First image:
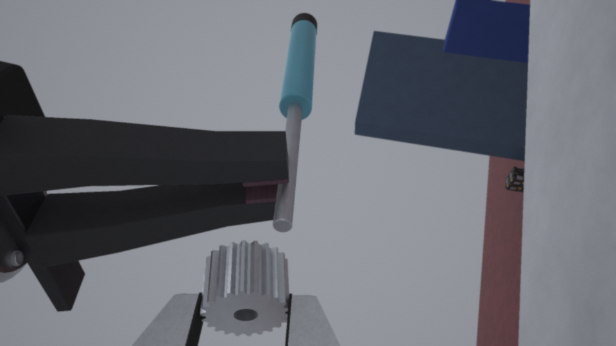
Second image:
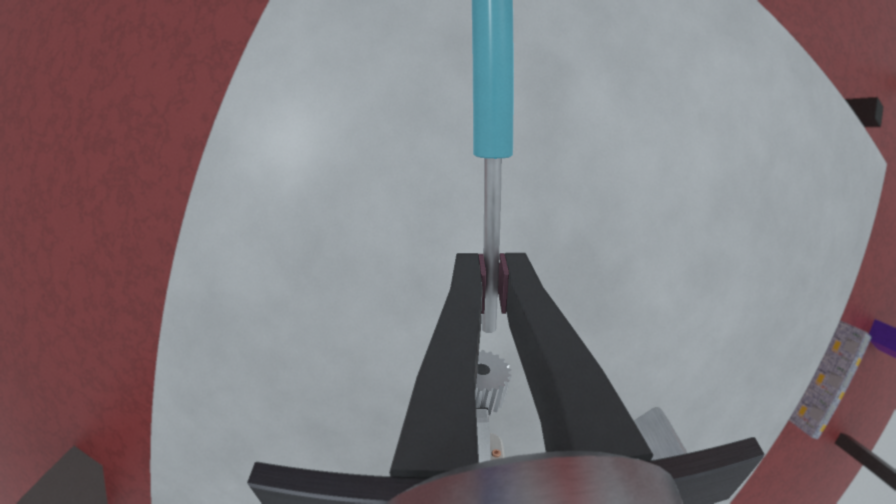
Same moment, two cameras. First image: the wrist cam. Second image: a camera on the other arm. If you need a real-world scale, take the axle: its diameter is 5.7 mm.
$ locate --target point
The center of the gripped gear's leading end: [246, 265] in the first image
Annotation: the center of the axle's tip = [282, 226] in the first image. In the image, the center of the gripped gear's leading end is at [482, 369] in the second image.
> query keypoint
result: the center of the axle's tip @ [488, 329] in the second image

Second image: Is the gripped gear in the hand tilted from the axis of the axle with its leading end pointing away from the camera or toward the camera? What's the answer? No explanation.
toward
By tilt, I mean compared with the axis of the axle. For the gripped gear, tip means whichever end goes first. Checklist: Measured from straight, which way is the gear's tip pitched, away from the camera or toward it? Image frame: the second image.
The tip is pitched 5.1° toward the camera.
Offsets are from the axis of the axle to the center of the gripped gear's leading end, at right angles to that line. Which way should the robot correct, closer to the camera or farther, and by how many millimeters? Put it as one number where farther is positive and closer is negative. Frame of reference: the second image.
+9 mm
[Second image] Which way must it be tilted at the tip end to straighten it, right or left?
left
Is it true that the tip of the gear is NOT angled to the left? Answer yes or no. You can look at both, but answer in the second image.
yes
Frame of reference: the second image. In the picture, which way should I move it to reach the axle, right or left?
right
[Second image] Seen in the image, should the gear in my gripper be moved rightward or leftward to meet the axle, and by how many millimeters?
Rightward, 2 mm
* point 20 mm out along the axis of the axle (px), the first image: [276, 281]
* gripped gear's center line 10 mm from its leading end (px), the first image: [246, 296]
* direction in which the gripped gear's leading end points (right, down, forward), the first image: [-0.07, -0.71, 0.70]
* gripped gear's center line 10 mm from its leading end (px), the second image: [478, 387]
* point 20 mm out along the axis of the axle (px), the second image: [487, 370]
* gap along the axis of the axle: 12 mm
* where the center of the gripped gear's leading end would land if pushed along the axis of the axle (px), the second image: [483, 343]
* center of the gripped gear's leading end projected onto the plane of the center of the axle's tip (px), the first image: [252, 233]
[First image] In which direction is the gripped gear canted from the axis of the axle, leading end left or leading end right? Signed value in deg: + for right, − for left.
-6.9
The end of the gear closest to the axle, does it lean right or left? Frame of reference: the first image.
It leans left.
